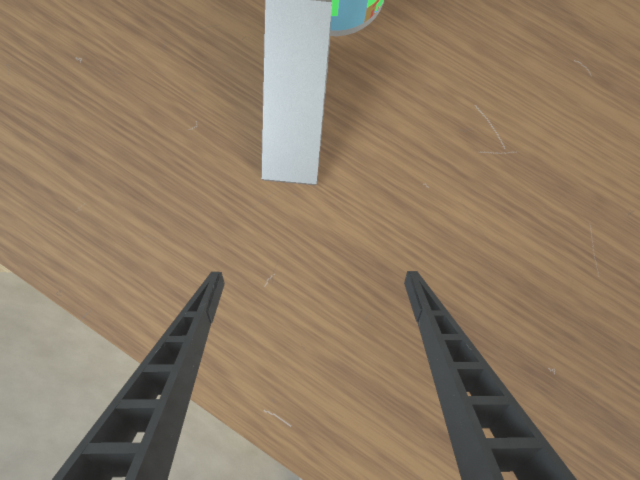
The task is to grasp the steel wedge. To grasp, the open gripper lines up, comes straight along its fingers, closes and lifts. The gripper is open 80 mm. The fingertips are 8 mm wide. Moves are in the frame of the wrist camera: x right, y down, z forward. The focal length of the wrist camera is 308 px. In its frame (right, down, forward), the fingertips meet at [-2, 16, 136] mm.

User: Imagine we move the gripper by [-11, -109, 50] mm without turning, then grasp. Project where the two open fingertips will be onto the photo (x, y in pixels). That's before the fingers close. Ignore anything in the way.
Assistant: [230, 84] and [363, 85]

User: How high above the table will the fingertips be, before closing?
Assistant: 22 mm

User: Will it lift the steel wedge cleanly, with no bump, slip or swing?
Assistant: Yes.

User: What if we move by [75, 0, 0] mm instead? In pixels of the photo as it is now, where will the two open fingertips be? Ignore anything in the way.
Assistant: [395, 277] and [575, 277]

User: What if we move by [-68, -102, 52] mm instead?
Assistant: [137, 98] and [270, 98]

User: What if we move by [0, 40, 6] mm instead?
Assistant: [227, 363] and [401, 361]

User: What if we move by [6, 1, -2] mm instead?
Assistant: [235, 279] and [419, 278]

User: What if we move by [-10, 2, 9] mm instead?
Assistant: [208, 279] and [379, 278]
